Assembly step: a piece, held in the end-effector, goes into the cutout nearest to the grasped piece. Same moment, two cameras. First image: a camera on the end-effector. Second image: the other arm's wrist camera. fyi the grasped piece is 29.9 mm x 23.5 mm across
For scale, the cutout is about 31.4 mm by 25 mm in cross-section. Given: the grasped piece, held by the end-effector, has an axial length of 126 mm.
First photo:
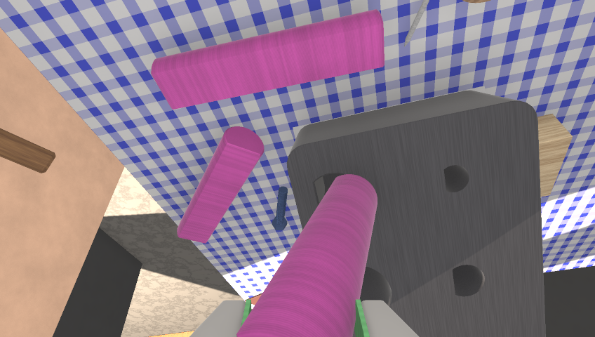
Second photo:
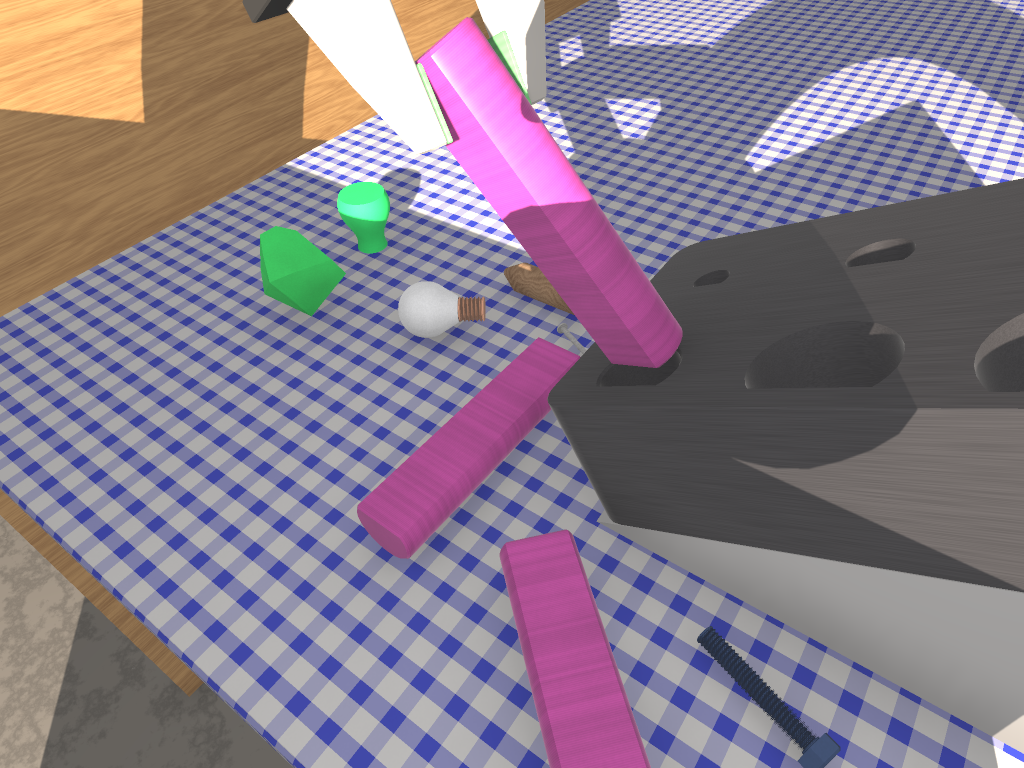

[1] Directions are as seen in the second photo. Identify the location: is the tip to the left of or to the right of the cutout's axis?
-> right
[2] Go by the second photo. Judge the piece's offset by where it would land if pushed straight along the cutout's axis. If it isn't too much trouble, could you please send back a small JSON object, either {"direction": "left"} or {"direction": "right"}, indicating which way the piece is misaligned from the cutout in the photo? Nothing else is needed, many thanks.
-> {"direction": "right"}
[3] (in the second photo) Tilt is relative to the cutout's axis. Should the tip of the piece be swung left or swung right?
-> It should be swung left.
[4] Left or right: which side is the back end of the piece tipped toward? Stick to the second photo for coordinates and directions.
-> Left
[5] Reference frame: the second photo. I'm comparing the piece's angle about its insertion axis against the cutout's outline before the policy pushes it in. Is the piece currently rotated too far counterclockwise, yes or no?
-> No.
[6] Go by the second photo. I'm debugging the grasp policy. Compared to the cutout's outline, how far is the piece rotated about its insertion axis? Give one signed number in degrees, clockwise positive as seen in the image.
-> 13°
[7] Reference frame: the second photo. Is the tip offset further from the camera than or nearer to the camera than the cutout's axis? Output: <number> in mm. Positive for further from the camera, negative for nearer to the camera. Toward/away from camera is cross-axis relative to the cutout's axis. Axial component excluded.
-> 6.6
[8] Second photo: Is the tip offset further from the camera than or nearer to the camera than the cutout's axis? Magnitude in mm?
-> further, 6.6 mm
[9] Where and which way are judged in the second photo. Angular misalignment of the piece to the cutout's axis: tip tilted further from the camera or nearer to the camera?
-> further
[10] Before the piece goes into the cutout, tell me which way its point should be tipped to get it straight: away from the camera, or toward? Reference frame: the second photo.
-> Toward
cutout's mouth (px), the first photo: [335, 200]
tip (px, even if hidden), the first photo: [350, 199]
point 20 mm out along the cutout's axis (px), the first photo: [335, 215]
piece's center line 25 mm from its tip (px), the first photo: [343, 216]
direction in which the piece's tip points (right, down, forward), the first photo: [0.28, -0.26, 0.93]
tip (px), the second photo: [647, 351]
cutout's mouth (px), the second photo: [638, 369]
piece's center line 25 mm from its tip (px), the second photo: [612, 302]
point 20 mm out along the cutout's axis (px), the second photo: [617, 323]
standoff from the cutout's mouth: 2.0 mm
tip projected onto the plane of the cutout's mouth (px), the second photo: [649, 355]
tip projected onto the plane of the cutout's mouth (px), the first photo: [350, 197]
